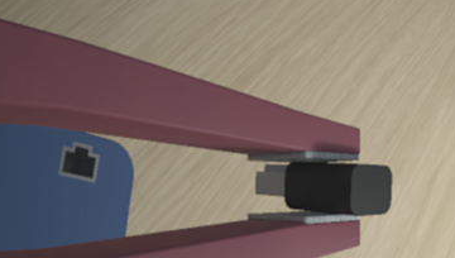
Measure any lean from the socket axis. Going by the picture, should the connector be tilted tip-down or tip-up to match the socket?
tip-down
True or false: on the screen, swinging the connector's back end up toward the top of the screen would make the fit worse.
False
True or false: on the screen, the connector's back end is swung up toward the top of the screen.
False
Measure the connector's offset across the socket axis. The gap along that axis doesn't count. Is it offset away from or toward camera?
Away
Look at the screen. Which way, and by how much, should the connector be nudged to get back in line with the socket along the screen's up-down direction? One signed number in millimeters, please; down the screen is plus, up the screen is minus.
-6.2 mm
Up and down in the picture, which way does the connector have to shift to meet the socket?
Up
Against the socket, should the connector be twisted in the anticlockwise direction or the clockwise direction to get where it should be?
clockwise
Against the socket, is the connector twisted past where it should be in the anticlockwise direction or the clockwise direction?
anticlockwise
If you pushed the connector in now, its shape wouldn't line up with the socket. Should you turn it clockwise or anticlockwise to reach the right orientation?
Turn it clockwise.
